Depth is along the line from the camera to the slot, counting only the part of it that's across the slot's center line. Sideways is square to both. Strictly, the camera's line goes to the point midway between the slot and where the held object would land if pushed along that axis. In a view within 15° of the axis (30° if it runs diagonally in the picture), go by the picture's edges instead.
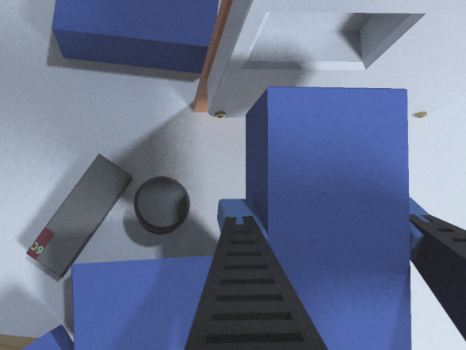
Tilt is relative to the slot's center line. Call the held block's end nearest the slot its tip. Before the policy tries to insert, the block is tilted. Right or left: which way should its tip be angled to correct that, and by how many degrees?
Left, 3 degrees

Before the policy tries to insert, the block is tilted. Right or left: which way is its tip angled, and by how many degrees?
Right, 3 degrees

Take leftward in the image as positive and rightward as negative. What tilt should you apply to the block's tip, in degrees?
3°

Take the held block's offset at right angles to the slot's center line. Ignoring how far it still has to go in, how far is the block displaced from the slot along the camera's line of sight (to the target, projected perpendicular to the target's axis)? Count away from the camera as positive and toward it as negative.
+1.2 mm

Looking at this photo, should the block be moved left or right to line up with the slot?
It should be moved right.

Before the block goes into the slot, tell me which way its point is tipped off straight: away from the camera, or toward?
Toward

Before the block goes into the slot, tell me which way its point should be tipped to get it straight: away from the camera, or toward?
Away

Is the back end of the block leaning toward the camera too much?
No
